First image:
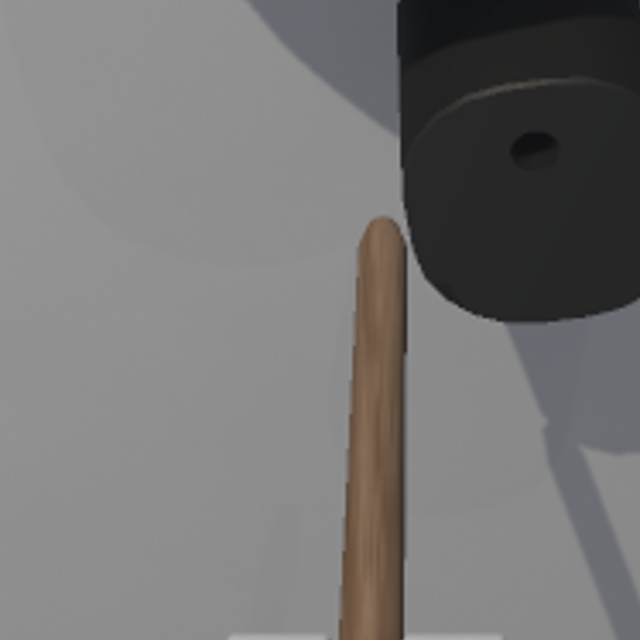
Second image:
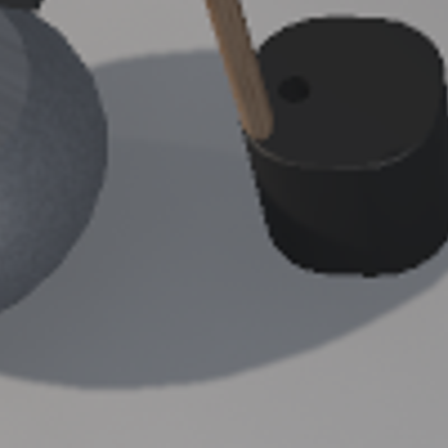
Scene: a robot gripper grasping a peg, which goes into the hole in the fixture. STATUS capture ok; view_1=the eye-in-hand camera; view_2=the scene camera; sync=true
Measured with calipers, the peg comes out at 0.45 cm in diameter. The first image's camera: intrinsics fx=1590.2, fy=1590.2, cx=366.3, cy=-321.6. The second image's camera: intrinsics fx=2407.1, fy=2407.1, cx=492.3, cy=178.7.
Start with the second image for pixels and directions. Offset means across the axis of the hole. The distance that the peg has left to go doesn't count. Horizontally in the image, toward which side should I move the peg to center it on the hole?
The right.
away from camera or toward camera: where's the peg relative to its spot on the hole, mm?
toward camera, 13.8 mm
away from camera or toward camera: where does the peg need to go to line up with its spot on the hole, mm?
away from camera, 13.8 mm
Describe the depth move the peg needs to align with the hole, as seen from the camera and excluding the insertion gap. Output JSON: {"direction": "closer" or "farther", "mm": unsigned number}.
{"direction": "farther", "mm": 13.8}
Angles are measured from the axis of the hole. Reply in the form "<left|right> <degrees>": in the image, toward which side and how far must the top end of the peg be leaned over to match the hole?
right 1.8
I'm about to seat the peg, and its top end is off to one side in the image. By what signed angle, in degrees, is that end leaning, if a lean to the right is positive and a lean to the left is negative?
-1.8°
